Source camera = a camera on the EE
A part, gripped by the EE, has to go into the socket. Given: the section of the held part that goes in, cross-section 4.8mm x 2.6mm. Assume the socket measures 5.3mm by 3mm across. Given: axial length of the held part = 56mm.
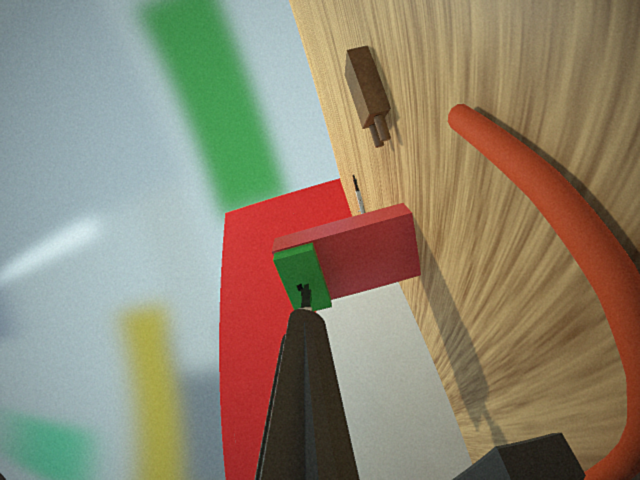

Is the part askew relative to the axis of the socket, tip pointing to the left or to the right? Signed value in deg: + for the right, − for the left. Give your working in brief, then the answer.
Tip at (306,287)
10 mm back along its center line: (306,299)
If it were straight, that would be at (306,299)
The difference has a component of 0.2 px to the left
At about 2.1 px/mm, that's 0.2 / 2.1 = 0.1 mm
Its tail end leans asin(0.1 / 10) = 1° that way, so its tip points to the right
Answer: +1
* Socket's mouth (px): (300,287)
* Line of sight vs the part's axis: 36°
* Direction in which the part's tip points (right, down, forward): [-0.01, -0.46, 0.89]
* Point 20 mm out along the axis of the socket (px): (299,312)
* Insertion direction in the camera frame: [-0.02, -0.43, 0.90]
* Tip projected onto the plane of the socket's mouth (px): (306,286)
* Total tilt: 2°
